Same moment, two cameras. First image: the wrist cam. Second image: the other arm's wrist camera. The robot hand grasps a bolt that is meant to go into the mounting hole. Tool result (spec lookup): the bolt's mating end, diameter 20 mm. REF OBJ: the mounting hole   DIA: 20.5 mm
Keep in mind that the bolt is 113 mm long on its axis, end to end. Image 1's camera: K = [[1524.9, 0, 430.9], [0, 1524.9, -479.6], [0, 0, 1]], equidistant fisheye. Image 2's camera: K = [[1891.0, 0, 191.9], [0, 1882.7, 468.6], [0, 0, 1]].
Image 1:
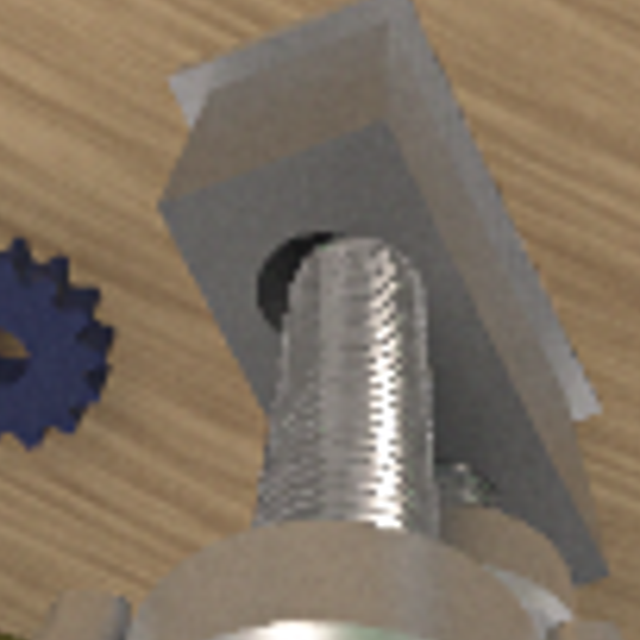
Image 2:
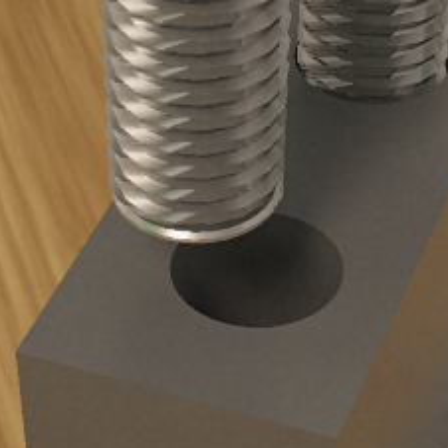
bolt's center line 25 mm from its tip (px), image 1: (353, 368)
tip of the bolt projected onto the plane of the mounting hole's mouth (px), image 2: (197, 261)
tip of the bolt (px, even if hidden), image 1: (358, 295)
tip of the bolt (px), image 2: (196, 191)
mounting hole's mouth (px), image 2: (256, 267)
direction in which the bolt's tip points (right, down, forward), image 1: [-0.02, 0.10, 1.00]
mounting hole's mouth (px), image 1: (322, 292)
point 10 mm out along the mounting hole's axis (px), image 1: (319, 318)
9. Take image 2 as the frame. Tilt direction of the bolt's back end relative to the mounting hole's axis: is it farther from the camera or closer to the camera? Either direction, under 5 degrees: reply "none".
none
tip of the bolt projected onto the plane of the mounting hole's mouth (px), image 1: (359, 269)
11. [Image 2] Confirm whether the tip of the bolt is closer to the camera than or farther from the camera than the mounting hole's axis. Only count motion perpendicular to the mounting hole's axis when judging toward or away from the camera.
farther
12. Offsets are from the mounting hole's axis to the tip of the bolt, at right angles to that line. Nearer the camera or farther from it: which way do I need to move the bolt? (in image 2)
Nearer the camera.
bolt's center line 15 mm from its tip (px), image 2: (196, 82)
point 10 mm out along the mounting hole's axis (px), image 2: (258, 202)
